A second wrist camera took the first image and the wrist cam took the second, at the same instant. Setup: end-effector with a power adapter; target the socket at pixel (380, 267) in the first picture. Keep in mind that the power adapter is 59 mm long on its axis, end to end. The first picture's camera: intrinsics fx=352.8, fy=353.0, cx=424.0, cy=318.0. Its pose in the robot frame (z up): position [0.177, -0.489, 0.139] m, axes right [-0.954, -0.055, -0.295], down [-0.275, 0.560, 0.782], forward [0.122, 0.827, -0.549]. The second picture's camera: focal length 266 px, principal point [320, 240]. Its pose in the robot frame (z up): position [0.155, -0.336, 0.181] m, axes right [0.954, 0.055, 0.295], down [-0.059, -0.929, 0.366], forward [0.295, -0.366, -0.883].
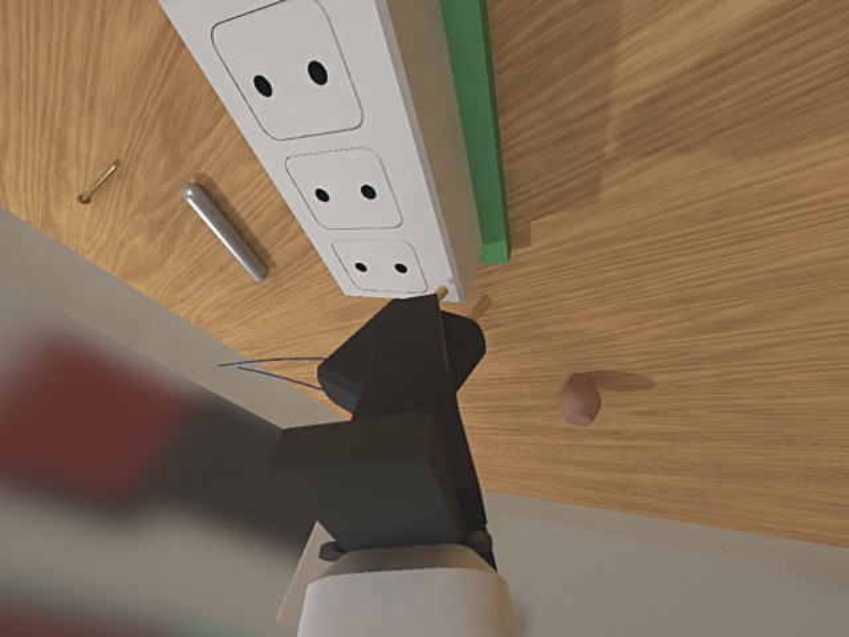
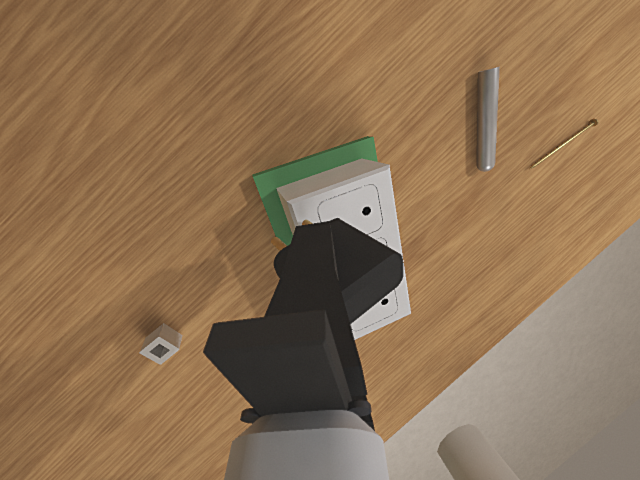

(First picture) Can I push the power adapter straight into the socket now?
No. Tilt the power adapter's tail end 19 deg right, pivoting on its leading end. Shift the power adapter 35 mm left and 12 mm away from the camera. Then slide it straight in.
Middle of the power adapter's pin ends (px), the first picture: [465, 294]
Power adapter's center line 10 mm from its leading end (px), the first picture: [451, 309]
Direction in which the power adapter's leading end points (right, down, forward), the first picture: [0.58, -0.59, 0.56]
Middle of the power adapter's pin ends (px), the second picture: [290, 231]
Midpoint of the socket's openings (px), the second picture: [351, 216]
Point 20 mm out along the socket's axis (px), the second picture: [367, 228]
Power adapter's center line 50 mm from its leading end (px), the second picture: [354, 282]
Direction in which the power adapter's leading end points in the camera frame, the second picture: [-0.58, -0.42, 0.70]
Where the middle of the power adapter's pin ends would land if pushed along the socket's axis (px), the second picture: [288, 227]
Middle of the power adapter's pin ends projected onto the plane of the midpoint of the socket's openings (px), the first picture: [468, 283]

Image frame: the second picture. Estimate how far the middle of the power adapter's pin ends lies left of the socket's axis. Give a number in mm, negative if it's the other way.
37

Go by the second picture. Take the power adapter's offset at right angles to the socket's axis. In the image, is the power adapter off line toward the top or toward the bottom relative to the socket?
Toward the bottom
